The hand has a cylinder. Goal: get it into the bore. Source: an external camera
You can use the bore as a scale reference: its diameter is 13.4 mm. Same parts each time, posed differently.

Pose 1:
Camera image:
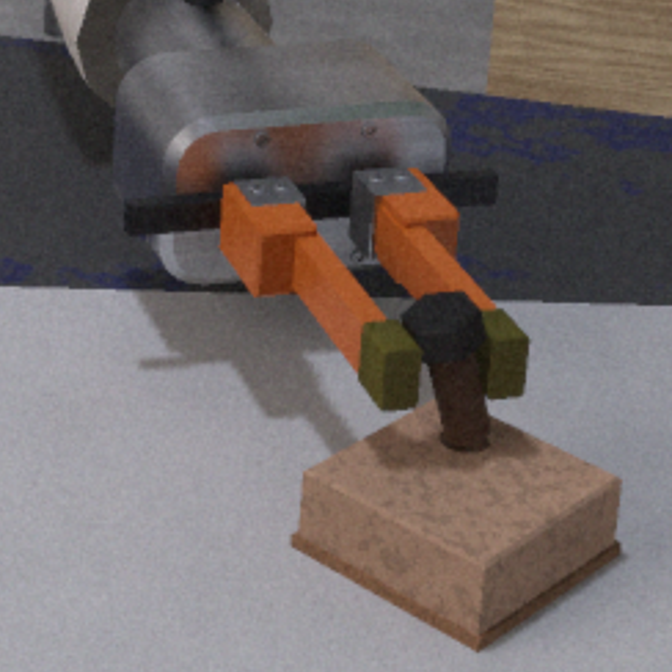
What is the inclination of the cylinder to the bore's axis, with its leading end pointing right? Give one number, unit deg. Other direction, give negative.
15

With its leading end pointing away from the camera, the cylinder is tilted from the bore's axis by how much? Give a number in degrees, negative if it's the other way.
7

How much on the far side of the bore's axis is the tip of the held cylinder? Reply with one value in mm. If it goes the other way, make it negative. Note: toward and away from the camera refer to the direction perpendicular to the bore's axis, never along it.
-2

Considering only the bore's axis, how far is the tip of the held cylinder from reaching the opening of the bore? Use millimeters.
4 mm

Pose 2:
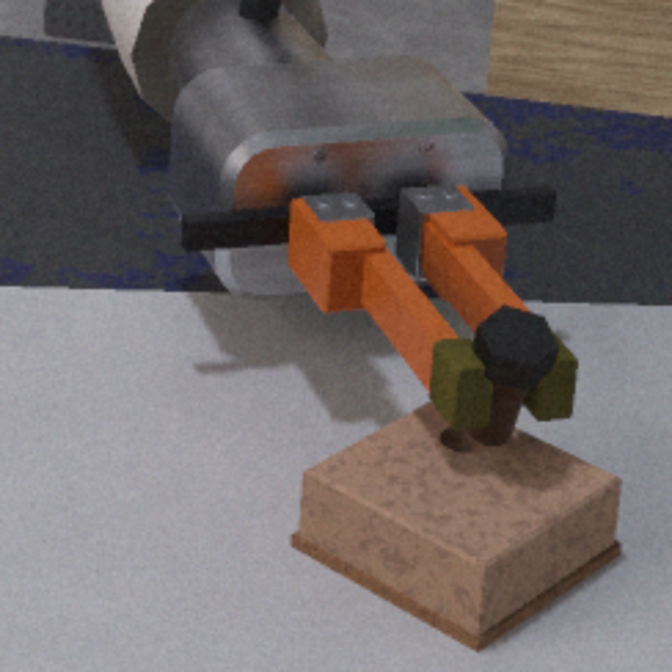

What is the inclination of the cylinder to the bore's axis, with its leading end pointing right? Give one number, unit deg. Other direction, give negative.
-8

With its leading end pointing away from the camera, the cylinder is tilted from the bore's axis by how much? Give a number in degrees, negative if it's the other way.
20

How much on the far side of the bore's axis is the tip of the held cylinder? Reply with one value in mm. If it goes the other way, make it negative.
3

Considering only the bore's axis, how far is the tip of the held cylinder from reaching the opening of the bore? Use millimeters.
3 mm

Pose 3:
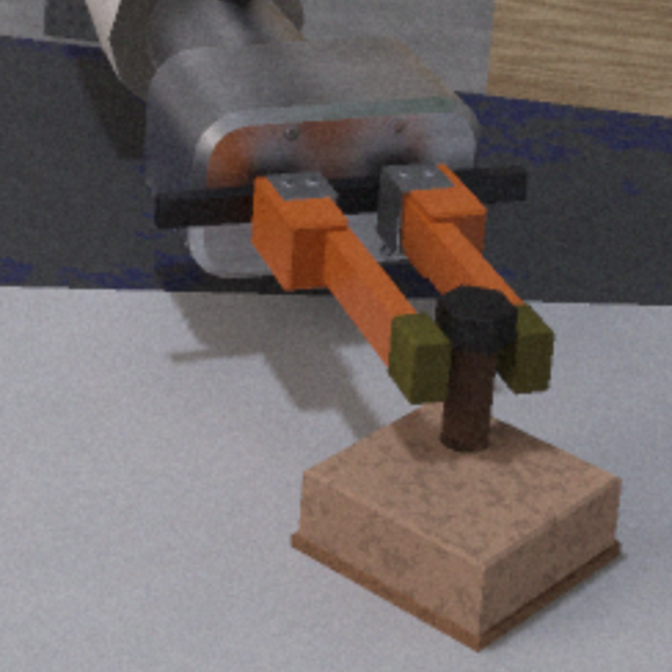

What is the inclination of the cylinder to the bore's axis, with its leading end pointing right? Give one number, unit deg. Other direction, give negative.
0

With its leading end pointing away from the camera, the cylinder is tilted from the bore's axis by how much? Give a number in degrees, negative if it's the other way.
0

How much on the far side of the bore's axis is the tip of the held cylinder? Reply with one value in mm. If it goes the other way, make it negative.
0

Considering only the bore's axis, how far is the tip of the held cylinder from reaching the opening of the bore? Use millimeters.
3 mm

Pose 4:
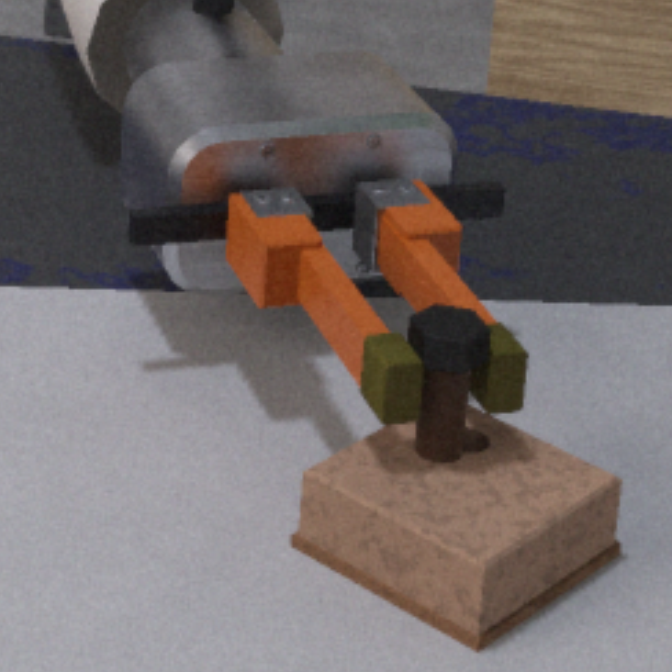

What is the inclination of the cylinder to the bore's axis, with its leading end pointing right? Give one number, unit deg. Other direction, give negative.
0

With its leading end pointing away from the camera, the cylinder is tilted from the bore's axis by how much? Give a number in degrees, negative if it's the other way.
0

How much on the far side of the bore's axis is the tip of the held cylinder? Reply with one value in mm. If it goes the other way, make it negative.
-7

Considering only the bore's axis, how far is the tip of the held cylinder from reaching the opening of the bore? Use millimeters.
0 mm

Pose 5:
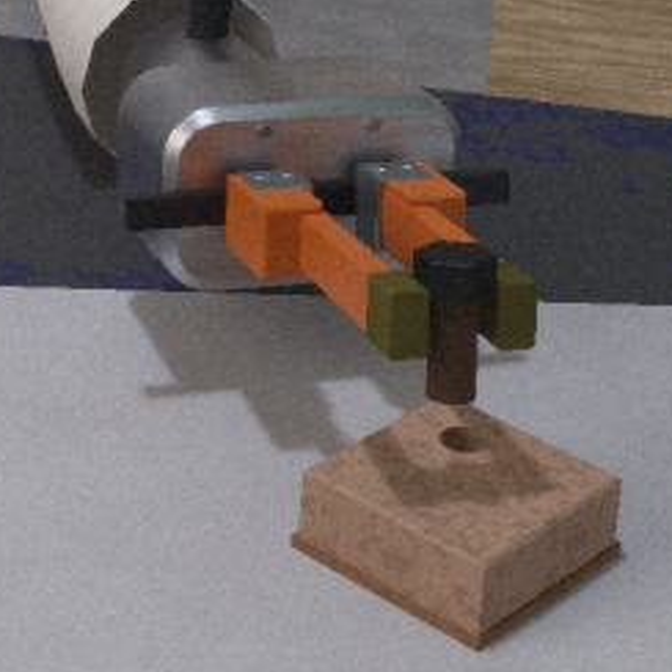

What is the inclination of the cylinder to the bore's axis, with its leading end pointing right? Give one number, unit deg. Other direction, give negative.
3

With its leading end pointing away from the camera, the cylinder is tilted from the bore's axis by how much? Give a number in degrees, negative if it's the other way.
-8

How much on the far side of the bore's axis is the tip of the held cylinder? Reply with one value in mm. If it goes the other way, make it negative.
-24

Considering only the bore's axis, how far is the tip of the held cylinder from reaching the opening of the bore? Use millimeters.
27 mm

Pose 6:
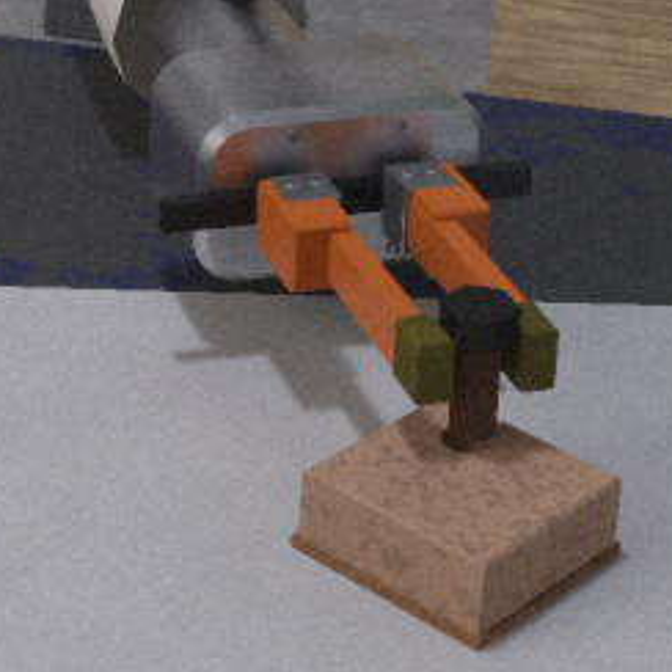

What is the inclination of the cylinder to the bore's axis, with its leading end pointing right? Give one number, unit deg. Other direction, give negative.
1

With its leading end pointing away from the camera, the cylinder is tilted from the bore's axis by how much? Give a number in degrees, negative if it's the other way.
1

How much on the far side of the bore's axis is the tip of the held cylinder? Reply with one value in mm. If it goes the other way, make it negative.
1

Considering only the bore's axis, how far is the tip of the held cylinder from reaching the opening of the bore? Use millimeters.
3 mm

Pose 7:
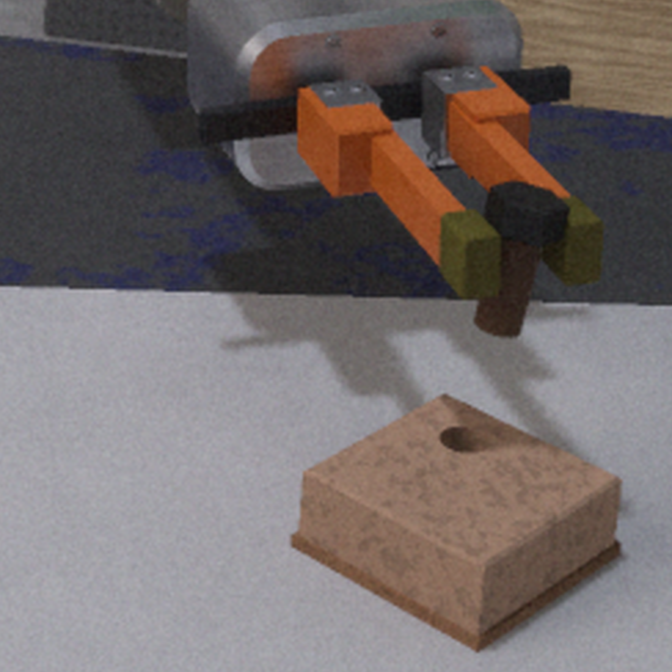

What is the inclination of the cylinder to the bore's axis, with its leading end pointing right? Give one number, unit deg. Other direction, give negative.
-8

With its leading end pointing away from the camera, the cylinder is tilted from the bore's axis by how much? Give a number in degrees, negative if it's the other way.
-4

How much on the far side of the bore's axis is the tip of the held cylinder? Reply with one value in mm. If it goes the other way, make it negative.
9

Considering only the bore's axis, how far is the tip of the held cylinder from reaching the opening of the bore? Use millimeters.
30 mm

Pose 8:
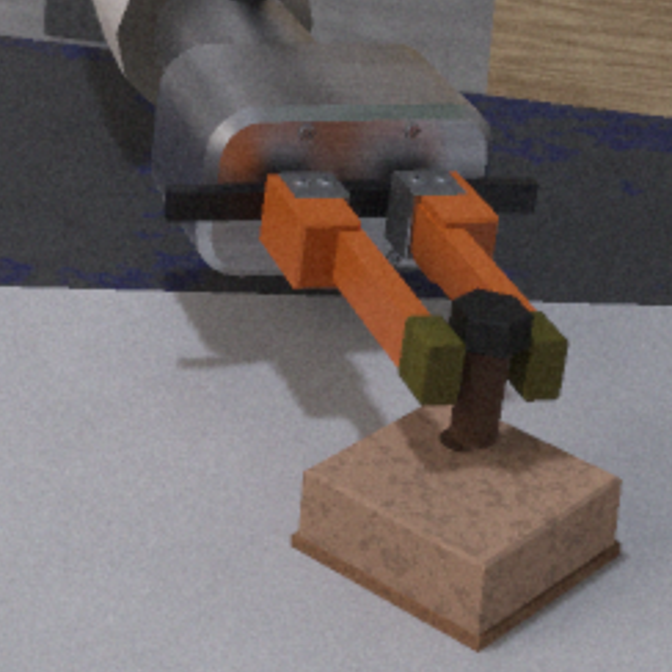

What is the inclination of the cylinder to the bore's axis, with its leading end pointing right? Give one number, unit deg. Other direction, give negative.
-3

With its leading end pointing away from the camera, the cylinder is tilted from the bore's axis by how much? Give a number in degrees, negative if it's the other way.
-1

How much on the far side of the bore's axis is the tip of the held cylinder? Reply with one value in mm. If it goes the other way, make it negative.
-4

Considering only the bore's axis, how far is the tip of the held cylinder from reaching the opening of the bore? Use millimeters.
4 mm
